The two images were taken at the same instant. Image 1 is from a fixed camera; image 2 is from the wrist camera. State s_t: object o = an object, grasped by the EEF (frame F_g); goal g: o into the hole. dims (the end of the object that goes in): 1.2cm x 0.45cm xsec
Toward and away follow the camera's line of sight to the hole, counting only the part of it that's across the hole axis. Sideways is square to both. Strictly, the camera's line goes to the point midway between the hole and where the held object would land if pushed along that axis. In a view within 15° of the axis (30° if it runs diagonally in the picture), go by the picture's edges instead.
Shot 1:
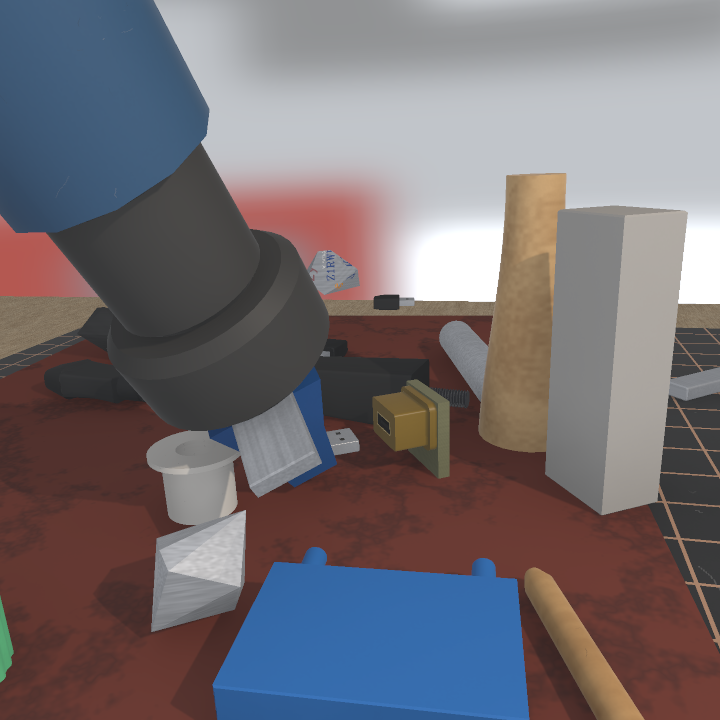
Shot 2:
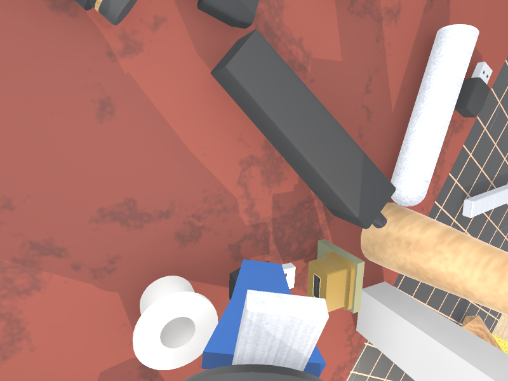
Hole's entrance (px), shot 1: (383, 423)
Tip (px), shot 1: (354, 439)
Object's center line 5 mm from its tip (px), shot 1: (342, 441)
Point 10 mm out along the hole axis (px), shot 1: (358, 428)
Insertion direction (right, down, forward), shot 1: [0.94, -0.14, 0.32]
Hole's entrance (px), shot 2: (316, 287)
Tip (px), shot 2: (292, 275)
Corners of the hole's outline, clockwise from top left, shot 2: (314, 273), (320, 278), (318, 300), (313, 295)
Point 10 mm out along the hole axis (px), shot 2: (299, 292)
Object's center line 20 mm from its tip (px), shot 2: (257, 283)
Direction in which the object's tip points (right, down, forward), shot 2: [0.90, -0.08, 0.43]
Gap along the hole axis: 9.9 mm
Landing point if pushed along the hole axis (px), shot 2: (308, 270)
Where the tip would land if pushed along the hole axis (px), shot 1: (378, 434)

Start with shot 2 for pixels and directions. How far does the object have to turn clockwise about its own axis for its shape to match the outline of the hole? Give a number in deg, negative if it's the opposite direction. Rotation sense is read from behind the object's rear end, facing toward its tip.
-2.6

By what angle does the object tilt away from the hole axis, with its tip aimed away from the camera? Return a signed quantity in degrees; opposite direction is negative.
1.3

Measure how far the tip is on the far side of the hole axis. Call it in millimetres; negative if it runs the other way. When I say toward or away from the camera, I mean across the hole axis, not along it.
2.0

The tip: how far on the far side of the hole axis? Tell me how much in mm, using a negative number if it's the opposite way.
2.0

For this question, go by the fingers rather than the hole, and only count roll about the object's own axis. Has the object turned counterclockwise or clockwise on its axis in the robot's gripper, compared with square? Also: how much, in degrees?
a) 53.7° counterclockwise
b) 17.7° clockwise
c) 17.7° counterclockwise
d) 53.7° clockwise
c
